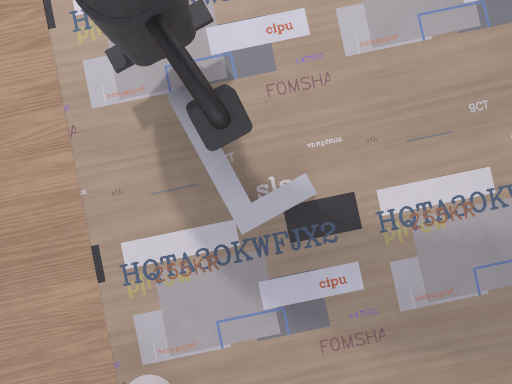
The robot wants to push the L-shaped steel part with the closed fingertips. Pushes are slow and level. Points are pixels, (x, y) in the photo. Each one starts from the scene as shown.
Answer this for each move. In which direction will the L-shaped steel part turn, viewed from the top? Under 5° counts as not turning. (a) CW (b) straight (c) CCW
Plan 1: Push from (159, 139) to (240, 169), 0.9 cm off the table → a
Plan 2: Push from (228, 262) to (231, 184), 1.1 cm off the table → c
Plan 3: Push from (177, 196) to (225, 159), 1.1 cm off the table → a
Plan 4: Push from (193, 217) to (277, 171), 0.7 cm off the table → c
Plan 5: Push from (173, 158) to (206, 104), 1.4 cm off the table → a
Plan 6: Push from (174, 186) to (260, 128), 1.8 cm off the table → a
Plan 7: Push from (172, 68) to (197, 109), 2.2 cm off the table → b
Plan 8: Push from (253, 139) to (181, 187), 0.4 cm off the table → c
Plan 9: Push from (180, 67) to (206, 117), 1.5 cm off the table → b
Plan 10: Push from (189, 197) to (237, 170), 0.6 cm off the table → b
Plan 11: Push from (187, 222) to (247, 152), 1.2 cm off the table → b
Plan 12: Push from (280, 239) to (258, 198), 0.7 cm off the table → b
